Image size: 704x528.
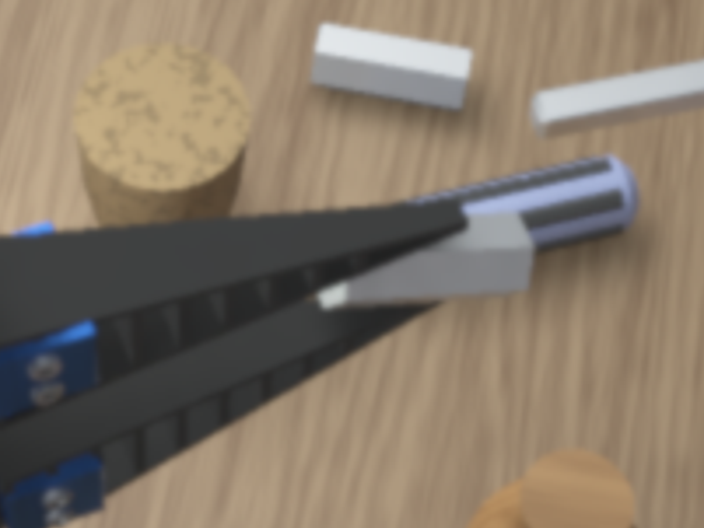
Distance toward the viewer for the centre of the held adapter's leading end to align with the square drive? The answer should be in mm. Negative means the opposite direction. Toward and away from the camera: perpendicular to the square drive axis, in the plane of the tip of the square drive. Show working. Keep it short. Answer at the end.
Leading end at [512, 254], square drive at [534, 117]
Gap along the axis ≈ 12.1 mm
Pushed straight on, it lands at [580, 240]
Its miss has a component of 20.7 px toward the viewer
Scale that way ≈ 1.66 px/mm
Offset = 20.7 / 1.66 = 12.5 mm
=> -12.5
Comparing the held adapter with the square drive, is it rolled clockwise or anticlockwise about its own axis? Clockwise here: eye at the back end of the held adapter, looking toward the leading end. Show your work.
Across its leading end, its midline runs from [497, 222] to [527, 287]
Matched to the square drive, that would run from [499, 218] to [525, 290]
So it's rolled about 8° anticlockwise
=> Anticlockwise
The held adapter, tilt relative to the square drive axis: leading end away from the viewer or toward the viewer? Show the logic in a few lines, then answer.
If it were straight, the held adapter would be seen about 75° from end-on
It's seen about 60° from end-on
Its back end leans 75 - 60 = 15° toward the viewer, so its leading end points away from the viewer
=> Away
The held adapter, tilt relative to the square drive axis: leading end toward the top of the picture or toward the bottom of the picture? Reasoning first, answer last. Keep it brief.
Leading end at [512, 254]
20 mm back along its center line: [406, 260]
If it were straight, that would be at [398, 277]
The difference has a component of 16.3 px toward the top of the picture
At about 6.01 px/mm, that's 16.3 / 6.01 = 2.7 mm
Its back end leans asin(2.7 / 20) = 8° that way, so its leading end points toward the bottom of the picture
=> Down
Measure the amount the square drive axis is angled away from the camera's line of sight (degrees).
74°
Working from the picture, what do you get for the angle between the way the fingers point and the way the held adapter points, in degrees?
18°
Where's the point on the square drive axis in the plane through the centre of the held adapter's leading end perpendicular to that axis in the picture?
[468, 130]
